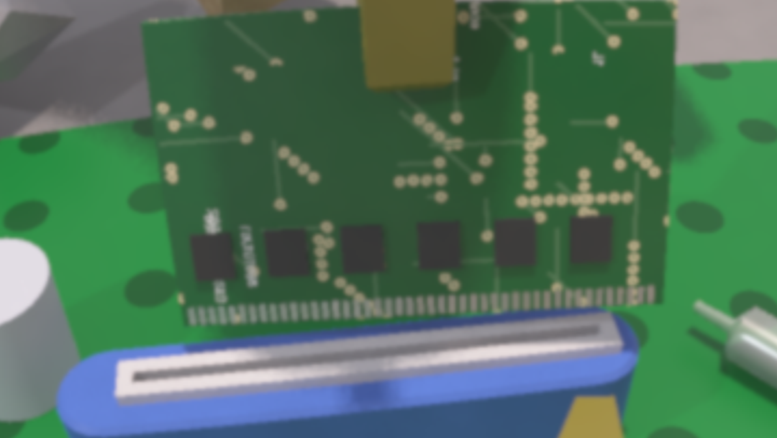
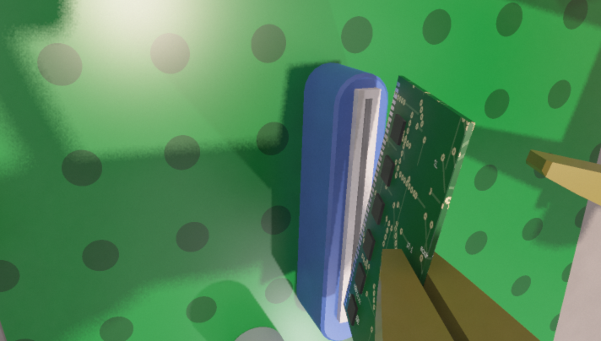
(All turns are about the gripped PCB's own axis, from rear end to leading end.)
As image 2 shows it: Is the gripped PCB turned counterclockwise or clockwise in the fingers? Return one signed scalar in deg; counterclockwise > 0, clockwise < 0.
-7.4
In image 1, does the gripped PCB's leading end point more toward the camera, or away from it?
Away
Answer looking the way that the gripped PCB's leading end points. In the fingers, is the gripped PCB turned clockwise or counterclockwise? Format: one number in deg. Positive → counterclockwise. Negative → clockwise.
-7.4
